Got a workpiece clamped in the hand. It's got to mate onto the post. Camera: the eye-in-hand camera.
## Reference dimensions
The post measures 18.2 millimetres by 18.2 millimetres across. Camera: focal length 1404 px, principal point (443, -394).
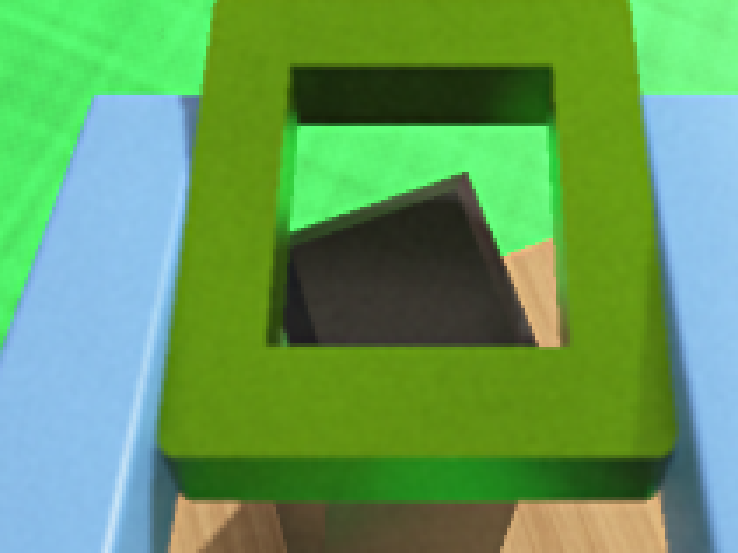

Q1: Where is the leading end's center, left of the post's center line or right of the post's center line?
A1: right
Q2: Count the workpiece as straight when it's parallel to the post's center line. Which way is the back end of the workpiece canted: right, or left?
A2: It's canted left.
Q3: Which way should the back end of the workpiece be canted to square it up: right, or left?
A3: It should be canted right.
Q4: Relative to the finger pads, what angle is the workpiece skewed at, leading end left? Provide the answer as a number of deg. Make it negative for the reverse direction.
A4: 0.0
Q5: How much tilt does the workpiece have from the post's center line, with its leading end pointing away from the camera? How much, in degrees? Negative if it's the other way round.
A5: 1.2
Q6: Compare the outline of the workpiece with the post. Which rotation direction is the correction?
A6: Counterclockwise
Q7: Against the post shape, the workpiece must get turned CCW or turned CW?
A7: CCW
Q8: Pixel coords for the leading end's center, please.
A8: (421, 252)
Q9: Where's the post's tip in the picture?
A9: (404, 303)
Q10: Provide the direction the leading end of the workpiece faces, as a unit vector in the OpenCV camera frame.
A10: [0.00, 0.73, 0.68]
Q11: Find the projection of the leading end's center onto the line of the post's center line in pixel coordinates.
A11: (410, 256)
